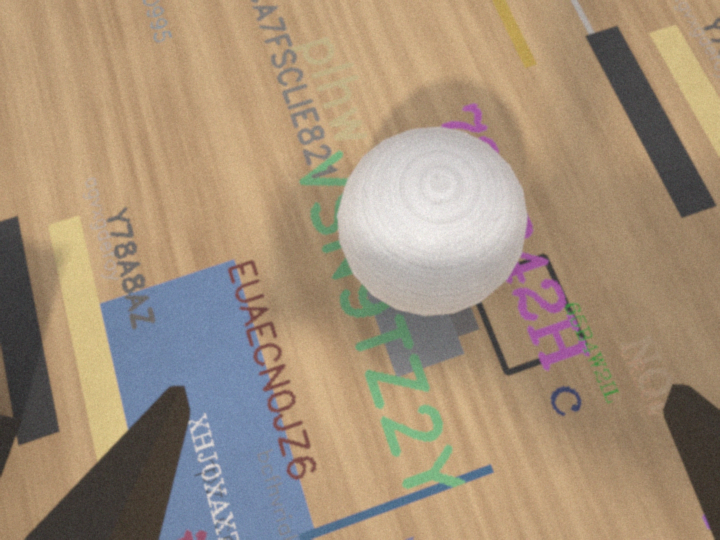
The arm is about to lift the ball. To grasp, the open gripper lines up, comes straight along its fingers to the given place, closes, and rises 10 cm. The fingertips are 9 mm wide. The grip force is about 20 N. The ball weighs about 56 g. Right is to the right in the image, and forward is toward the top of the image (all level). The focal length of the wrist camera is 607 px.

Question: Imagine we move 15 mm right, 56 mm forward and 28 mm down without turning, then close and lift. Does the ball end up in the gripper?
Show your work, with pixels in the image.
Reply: Open fingertips: (290, 196) and (648, 192)
Their height above the table: 49 mm
Way in: clear.
The fingers overlap it by 12 mm from their tips.
They meet a corner or a slope.
That's too steep for friction to hold.
Answer: No.
